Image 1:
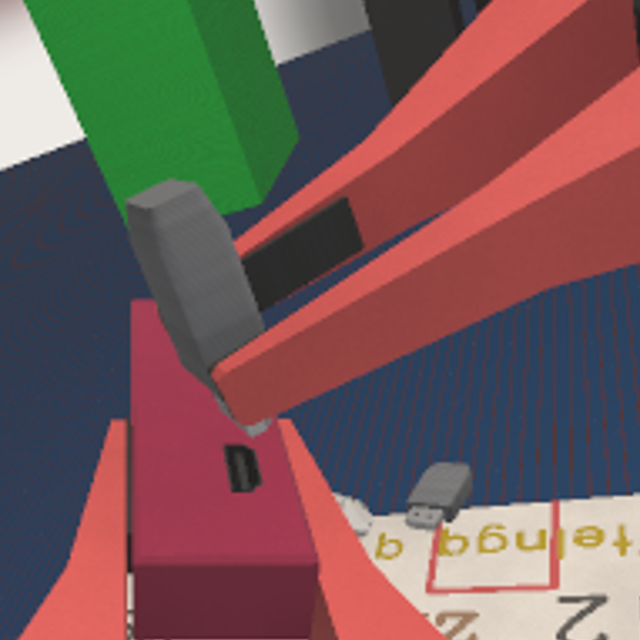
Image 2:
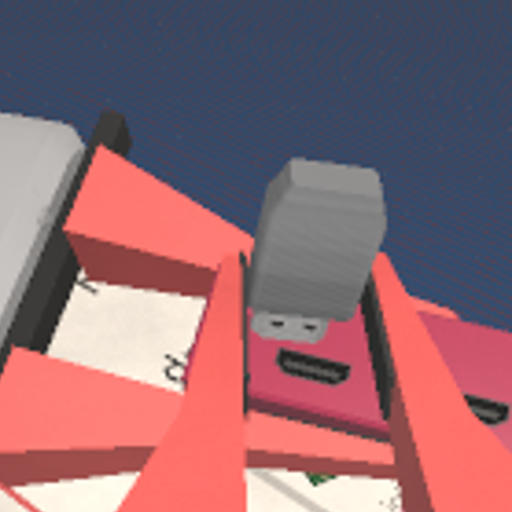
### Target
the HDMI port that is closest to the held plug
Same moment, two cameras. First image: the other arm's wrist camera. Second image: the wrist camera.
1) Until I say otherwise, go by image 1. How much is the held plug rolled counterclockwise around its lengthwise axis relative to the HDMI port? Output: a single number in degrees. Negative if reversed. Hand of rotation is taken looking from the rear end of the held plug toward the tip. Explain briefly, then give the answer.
Across its tip, its midline runs from [235, 424] to [261, 411]
Matched to the HDMI port, that would run from [234, 423] to [261, 413]
So it's rolled about 16° counterclockwise
=> 16

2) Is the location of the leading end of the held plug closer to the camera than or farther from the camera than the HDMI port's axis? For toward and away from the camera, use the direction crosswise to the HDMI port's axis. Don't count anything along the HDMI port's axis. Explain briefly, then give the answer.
Image 1: tip at [248, 418], HDMI port at [242, 466]
Image 2: tip at [287, 332], HDMI port at [312, 368]
Let g be the gap along the axis, d the offset away from image 1's camera, and s the offset to the right in image 1
s ≈ 0.3 mm
In image 1 it looks 7.6 mm out along the axis: 0.84 g + 0.54 d = 7.6
In image 2 it looks -5.5 mm across the axis (right is positive): 0.97 d - 0.25 s = -5.5
Solving: g = 12.6 mm, d = -5.6 mm
=> Closer

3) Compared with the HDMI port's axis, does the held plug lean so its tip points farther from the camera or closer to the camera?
Closer

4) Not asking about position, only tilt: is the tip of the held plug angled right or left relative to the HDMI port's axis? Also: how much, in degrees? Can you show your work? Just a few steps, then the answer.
Tip at [248, 418]
30 mm back along its center line: [177, 239]
If it were straight, that would be at [262, 227]
The difference has a component of 84.4 px left
At about 7.18 px/mm, that's 84.4 / 7.18 = 11.8 mm
Its rear end leans asin(11.8 / 30) = 23° that way, so its tip points right
=> 23 degrees right

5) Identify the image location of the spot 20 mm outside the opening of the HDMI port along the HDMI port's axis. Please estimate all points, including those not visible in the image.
[250, 359]

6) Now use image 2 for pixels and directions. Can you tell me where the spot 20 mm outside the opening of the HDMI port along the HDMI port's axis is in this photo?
[318, 326]

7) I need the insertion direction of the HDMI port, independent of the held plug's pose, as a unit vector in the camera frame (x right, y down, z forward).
[0.02, 0.46, 0.89]

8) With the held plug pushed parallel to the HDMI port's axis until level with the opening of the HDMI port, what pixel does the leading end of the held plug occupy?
[285, 358]

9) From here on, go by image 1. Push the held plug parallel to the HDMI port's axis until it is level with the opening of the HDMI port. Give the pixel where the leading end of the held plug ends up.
[243, 485]

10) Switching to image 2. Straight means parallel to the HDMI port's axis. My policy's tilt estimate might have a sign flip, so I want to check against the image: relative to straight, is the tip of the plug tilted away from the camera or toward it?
The tip is tilted toward the camera.

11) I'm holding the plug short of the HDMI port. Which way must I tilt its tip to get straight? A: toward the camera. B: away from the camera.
B
